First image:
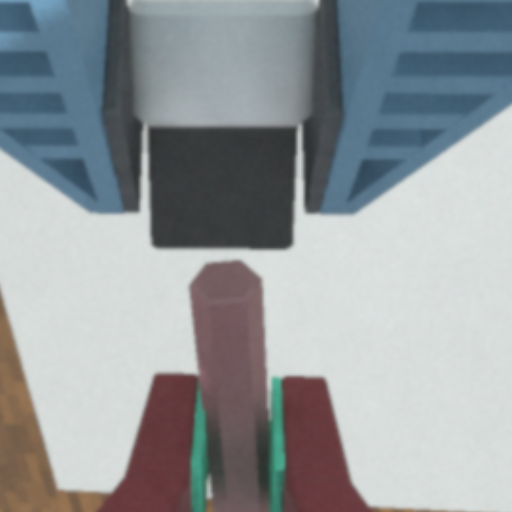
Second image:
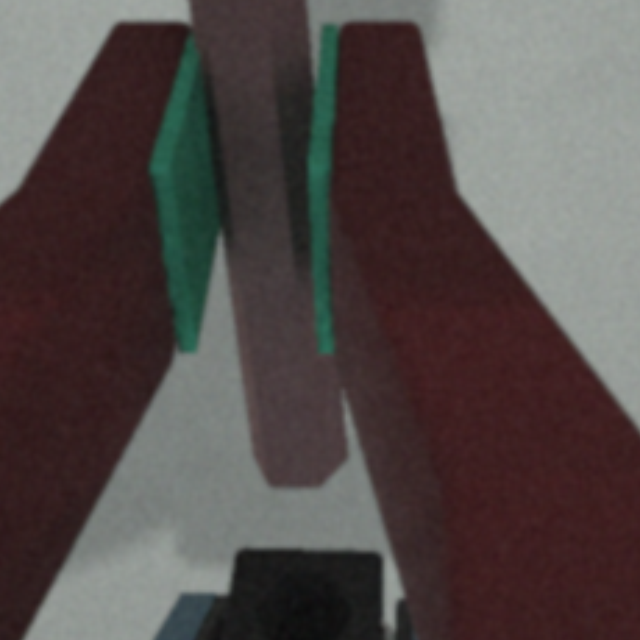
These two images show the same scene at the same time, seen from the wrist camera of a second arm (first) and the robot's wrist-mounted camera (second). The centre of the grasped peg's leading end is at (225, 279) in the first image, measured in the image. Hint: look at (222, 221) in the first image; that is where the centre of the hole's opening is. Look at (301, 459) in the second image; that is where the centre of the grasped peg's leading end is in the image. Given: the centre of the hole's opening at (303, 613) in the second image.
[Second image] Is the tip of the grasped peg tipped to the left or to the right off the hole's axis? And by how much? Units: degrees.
2° right

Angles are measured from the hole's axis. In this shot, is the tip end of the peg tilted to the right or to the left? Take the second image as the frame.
It's tilted to the right.

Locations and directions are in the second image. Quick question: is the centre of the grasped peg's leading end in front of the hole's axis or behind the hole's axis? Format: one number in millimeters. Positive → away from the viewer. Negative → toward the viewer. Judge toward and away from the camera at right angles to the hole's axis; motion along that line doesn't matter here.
9.4

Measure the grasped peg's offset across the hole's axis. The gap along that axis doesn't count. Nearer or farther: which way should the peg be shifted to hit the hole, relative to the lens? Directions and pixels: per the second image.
Nearer

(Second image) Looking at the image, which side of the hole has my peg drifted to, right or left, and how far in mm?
Right, 0.9 mm

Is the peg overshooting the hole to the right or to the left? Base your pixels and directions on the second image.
right

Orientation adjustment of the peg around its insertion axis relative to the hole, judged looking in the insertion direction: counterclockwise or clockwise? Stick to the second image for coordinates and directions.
counterclockwise

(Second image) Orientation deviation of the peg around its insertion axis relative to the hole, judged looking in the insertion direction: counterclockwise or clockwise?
clockwise

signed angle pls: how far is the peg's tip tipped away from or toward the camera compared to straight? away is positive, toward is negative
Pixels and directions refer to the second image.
-10°

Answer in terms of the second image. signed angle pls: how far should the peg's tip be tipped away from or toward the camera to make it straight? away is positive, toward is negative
+10°
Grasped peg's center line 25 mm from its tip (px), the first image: (234, 400)
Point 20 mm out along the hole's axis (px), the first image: (221, 352)
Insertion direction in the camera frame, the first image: [0.00, -0.90, -0.44]
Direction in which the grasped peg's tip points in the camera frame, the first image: [-0.07, -0.81, -0.58]
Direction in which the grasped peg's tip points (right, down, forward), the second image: [0.06, 0.91, 0.41]
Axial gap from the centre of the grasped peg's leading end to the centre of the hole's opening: 13.9 mm
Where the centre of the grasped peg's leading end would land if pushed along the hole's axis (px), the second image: (306, 534)
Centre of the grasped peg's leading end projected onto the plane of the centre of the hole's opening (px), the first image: (225, 190)
